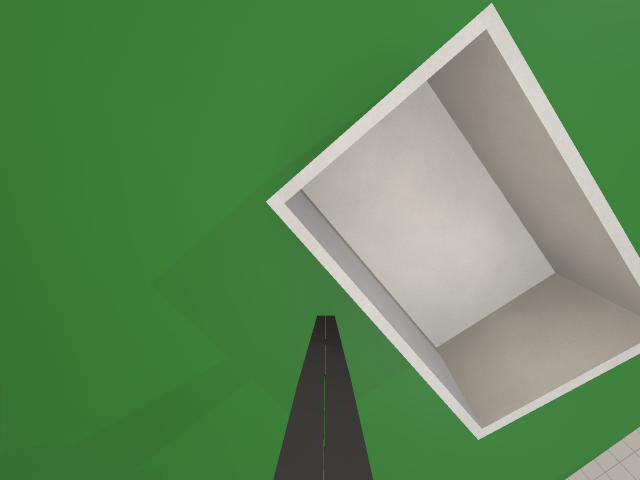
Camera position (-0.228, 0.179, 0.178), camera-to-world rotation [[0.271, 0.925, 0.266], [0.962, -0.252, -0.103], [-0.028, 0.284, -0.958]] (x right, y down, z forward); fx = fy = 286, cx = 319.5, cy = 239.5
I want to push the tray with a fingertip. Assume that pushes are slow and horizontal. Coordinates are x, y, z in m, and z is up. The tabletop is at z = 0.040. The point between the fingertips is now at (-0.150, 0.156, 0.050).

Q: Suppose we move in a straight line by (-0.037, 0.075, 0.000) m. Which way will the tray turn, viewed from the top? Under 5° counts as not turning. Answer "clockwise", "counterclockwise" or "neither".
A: neither
